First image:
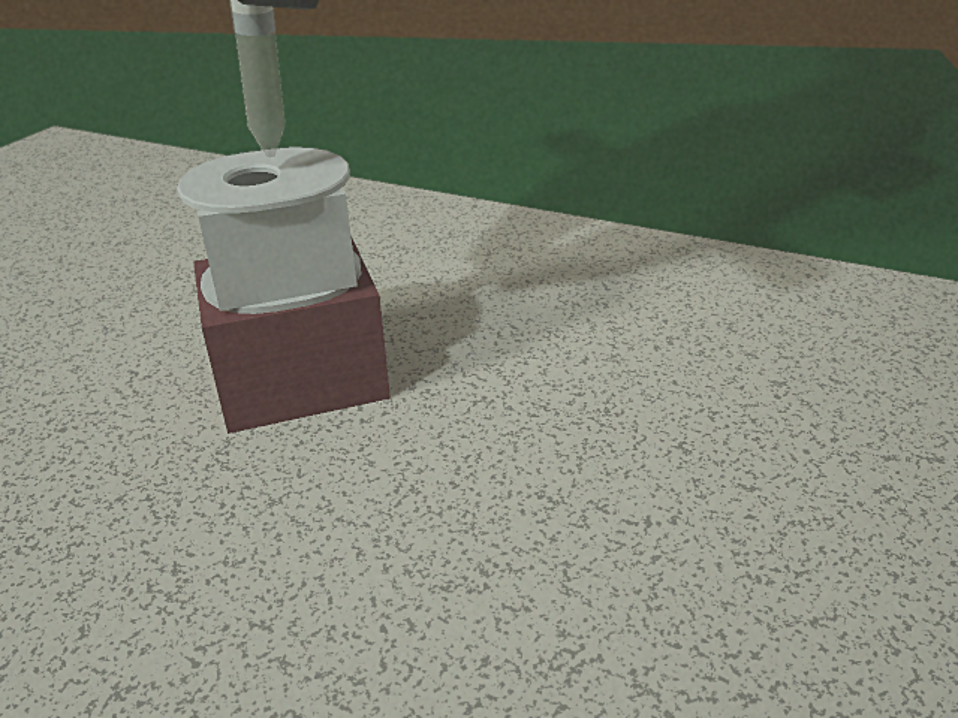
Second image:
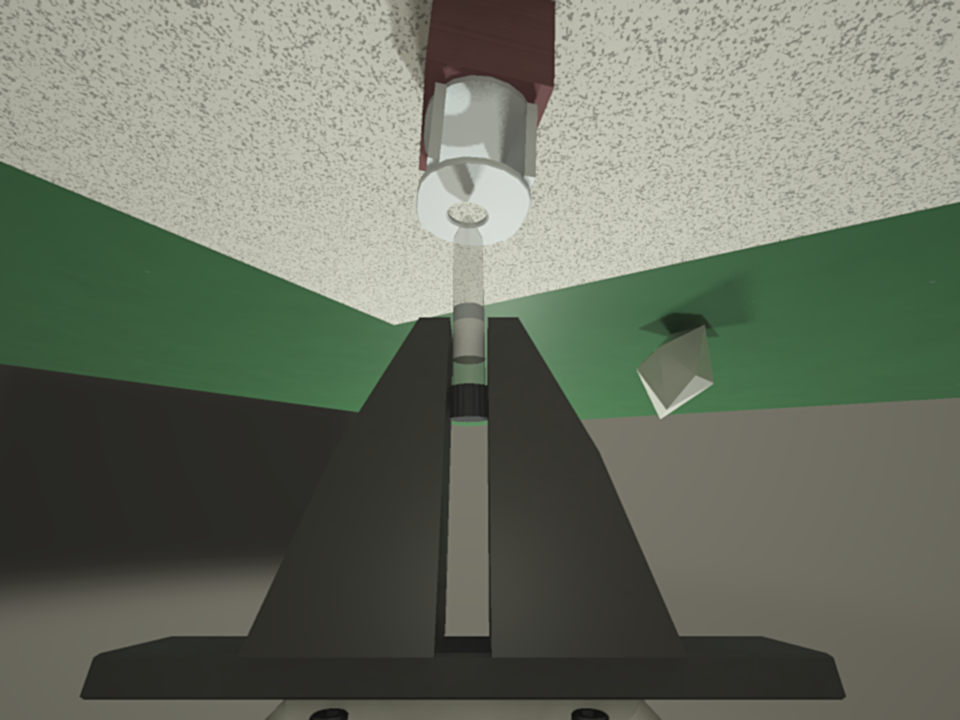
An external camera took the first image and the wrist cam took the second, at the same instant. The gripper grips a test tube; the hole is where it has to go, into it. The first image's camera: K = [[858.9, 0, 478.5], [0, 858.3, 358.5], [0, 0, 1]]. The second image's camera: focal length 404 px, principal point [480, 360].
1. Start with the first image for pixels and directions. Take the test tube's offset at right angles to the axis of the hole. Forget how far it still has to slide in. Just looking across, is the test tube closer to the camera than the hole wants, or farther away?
farther away

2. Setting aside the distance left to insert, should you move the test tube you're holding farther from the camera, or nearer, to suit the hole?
Nearer

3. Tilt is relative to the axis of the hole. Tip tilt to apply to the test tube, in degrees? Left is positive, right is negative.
-2°

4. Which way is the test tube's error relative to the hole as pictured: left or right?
Right

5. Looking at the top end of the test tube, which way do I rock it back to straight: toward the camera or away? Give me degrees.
Away from the camera, 4°

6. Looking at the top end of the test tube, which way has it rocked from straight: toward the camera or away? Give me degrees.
Toward the camera, 4°
